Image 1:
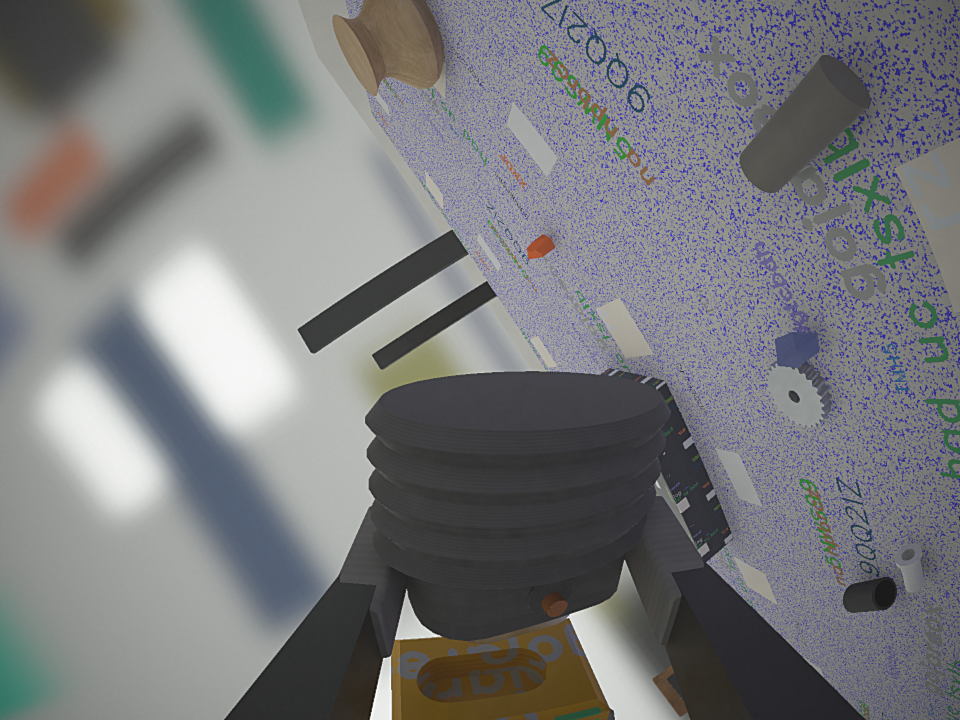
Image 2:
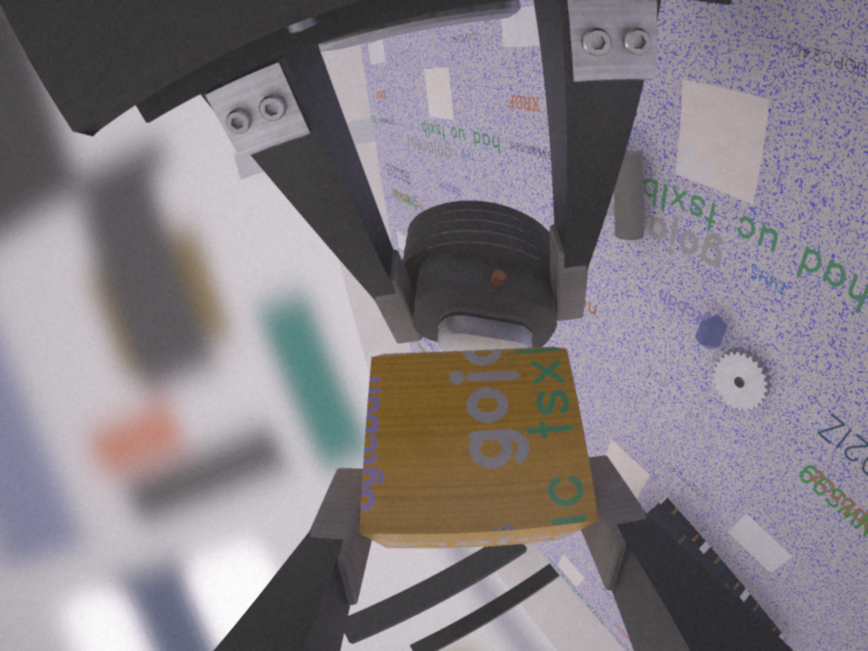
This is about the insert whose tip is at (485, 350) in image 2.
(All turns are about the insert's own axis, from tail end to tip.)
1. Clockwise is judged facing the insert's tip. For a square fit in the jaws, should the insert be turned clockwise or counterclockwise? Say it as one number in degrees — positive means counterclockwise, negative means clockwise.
22.6
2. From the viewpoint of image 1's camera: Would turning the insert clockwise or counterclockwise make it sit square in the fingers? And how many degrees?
22.6 degrees clockwise
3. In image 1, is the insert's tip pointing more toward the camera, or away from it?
away
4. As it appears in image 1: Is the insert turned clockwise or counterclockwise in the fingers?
counterclockwise
